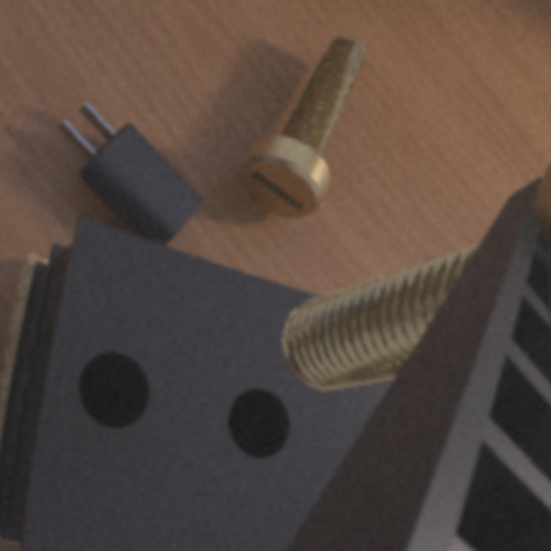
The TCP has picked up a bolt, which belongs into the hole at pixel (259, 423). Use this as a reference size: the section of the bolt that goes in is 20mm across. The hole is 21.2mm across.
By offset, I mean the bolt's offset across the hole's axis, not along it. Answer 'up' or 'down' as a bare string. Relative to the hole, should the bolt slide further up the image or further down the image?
down

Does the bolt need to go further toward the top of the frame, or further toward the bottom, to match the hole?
Further toward the bottom

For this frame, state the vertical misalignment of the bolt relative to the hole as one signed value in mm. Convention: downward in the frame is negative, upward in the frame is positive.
+17 mm

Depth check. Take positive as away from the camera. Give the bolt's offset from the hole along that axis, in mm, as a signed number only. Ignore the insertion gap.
-20

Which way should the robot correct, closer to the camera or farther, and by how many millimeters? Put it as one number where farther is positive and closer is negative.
+20 mm
